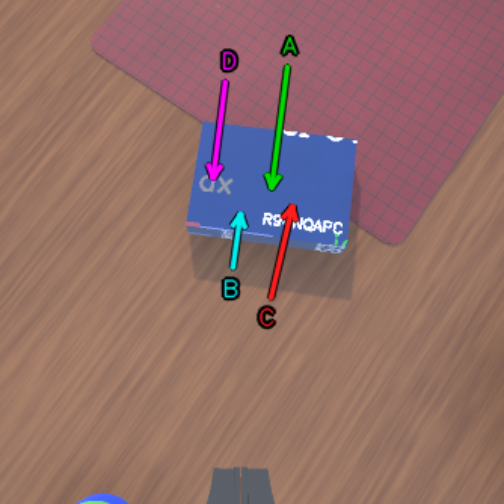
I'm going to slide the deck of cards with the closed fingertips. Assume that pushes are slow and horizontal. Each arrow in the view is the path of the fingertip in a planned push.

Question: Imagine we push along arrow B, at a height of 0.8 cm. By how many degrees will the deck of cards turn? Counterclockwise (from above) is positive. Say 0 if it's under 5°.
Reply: -10
